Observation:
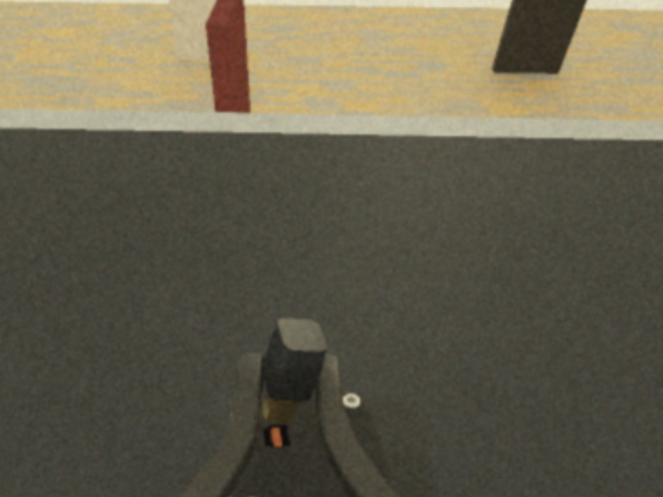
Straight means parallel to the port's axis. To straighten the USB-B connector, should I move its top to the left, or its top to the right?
Top to the left
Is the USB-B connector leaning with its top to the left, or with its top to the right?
Top to the right
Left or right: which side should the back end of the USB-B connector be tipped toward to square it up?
Left
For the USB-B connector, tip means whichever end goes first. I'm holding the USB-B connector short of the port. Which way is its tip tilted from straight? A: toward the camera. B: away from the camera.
A
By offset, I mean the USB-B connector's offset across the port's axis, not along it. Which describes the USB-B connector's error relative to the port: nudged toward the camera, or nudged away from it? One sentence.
It's nudged away from the camera.
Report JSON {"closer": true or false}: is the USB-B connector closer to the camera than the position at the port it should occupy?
{"closer": false}
